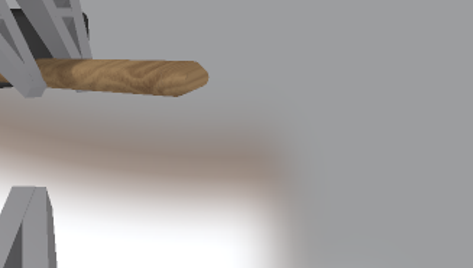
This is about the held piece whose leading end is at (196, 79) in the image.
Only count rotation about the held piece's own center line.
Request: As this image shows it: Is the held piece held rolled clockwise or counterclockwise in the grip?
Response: Counterclockwise
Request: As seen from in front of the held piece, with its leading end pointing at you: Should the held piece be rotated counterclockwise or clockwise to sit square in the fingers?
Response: Clockwise
